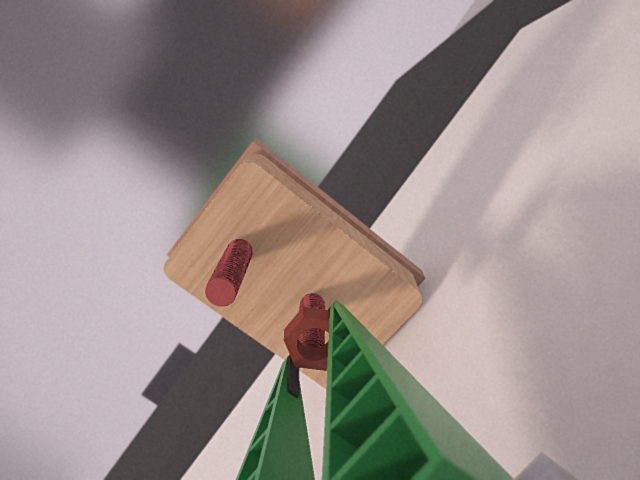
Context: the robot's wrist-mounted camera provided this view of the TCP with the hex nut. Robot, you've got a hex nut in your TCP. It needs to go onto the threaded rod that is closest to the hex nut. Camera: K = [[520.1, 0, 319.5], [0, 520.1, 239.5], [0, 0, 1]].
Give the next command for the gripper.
Tilt the hex nut's rear end 3° to the left and 4° away from the viewer, pivoting on its leading end. Shift the hex nut 1.2 mm to the left and 10.9 mm away from the viewer. Then guide it straight on.
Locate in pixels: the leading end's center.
[313, 332]
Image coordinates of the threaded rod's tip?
[309, 356]
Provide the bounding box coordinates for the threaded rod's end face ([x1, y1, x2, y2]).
[294, 342, 324, 369]
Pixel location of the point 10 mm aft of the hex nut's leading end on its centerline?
[314, 344]
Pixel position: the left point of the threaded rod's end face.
[294, 355]
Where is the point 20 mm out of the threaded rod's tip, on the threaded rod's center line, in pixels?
[307, 387]
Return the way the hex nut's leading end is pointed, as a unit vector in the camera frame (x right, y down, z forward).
[-0.04, -0.25, 0.97]
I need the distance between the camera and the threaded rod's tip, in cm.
20.2 cm
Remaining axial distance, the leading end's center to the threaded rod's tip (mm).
1.2 mm
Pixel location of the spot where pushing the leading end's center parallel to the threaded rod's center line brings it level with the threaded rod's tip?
[313, 330]
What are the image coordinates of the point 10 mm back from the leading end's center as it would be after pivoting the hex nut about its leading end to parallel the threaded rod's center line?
[313, 346]
